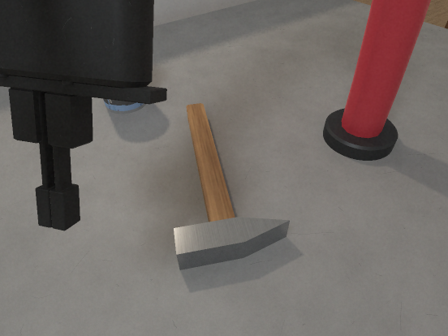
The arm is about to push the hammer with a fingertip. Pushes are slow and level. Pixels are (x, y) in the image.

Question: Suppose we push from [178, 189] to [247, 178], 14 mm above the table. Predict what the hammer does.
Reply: It slides, and turns clockwise by about 40° (seen from above).
